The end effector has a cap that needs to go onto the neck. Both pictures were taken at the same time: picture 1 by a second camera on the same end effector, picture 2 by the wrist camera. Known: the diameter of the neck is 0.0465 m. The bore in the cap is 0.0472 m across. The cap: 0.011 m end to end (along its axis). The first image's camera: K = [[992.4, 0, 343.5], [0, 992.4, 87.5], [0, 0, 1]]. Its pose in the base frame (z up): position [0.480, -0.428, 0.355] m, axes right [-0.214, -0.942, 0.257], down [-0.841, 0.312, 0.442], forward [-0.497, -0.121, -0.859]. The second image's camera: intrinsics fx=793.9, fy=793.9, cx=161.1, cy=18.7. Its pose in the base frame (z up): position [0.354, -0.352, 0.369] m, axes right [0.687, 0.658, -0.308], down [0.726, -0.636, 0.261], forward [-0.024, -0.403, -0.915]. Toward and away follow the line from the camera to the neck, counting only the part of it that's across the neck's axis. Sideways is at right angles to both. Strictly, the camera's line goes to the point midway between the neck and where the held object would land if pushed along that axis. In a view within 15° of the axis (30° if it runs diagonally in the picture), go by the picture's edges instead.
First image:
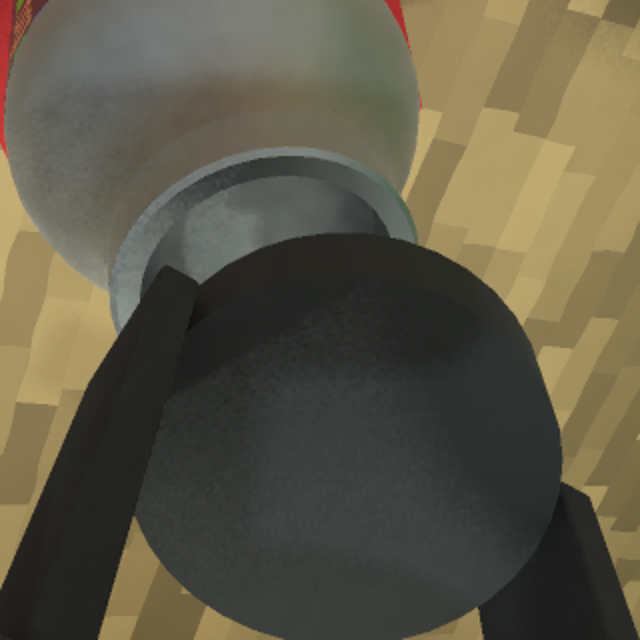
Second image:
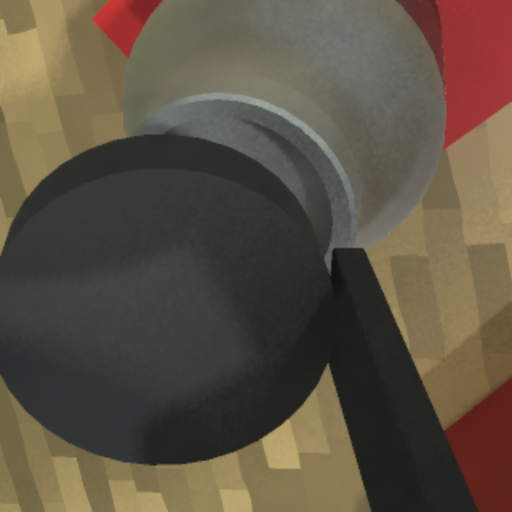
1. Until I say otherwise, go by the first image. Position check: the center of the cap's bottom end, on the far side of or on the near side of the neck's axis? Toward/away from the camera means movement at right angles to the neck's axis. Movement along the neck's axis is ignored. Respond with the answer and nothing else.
Far side
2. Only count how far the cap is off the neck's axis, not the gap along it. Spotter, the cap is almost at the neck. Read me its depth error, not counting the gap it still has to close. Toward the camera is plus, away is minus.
-4 mm
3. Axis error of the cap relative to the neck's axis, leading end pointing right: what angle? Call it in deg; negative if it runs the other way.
+12
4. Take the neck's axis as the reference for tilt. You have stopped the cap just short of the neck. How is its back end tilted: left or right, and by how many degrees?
Left, 12°
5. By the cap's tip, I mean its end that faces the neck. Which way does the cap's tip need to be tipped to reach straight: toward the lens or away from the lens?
Toward the lens, by 14°.
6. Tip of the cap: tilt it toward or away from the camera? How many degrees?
Toward, 14°
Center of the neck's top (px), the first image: [271, 287]
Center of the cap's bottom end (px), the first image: [343, 414]
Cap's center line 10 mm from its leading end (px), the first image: [343, 465]
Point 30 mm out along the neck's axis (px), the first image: [319, 439]
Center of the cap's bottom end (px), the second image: [161, 279]
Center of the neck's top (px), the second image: [228, 211]
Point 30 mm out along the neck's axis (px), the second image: [183, 307]
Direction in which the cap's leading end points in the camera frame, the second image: [0.00, -0.29, 0.96]
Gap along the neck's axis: 0.024 m
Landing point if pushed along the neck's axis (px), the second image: [200, 208]
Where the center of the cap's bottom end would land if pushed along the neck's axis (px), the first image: [302, 297]
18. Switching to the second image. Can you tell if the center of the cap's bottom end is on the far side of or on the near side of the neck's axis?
Far side
